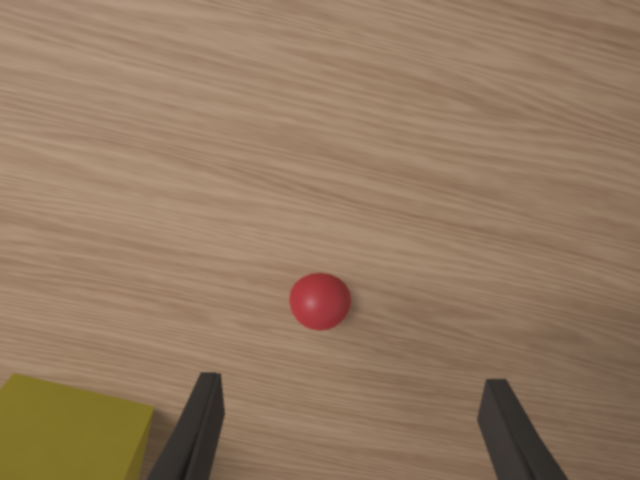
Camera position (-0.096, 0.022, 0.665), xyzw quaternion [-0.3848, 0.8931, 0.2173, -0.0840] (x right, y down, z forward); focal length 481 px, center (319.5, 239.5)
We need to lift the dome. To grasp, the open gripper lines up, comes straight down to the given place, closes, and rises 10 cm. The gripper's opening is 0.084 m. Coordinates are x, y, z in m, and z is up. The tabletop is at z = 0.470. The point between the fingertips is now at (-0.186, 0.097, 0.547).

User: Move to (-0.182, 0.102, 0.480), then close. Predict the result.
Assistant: It slips out of the fingers as they lift.
